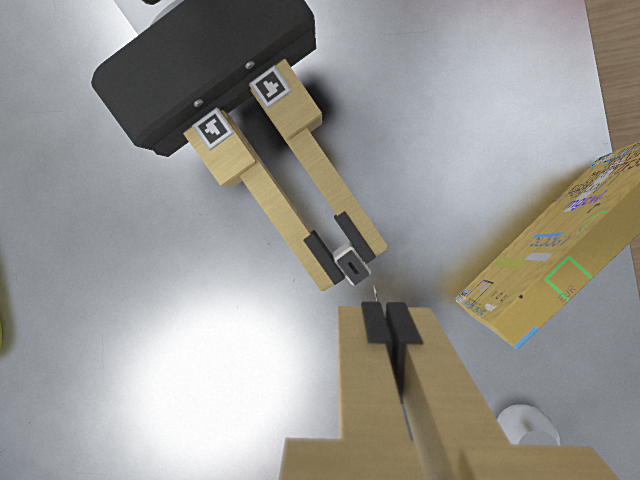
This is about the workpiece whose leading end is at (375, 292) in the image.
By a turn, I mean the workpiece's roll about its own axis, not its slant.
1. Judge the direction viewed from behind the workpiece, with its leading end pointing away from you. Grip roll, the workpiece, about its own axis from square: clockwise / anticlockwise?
anticlockwise

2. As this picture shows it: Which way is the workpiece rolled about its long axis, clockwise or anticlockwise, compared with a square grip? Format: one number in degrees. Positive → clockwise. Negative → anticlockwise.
-15
